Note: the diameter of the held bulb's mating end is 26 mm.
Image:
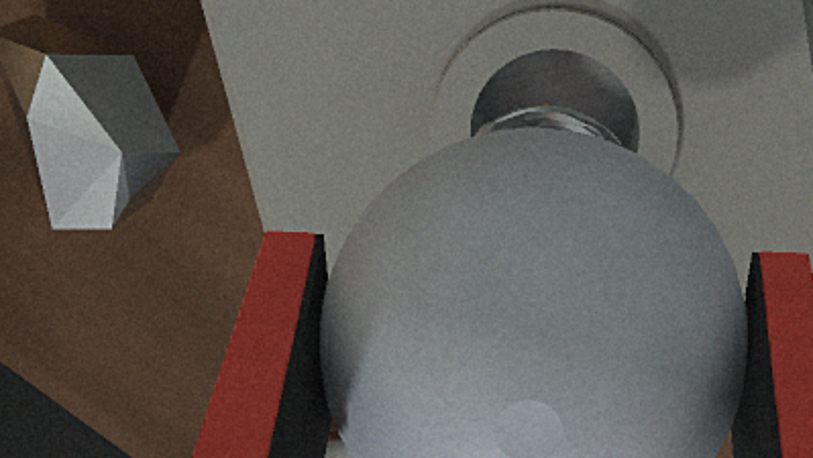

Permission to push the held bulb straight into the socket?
Yes. It's lined up and straight, so guide it straight in.
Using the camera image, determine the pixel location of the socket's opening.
(555, 133)
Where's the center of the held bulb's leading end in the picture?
(546, 193)
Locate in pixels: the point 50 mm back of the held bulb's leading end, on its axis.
(536, 326)
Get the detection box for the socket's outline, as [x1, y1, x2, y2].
[470, 49, 639, 214]
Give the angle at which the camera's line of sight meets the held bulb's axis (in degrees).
16.4°
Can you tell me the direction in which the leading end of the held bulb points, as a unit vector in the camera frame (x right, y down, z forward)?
[-0.02, -0.33, 0.94]
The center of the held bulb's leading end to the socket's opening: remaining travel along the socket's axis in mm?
Can't tell exactly when looking along the axis: probably 20 to 45 mm. A look from the side would settle it.
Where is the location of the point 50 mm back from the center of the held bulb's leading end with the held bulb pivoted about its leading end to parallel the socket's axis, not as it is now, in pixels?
(533, 324)
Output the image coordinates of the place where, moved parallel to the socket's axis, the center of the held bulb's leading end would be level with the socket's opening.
(553, 132)
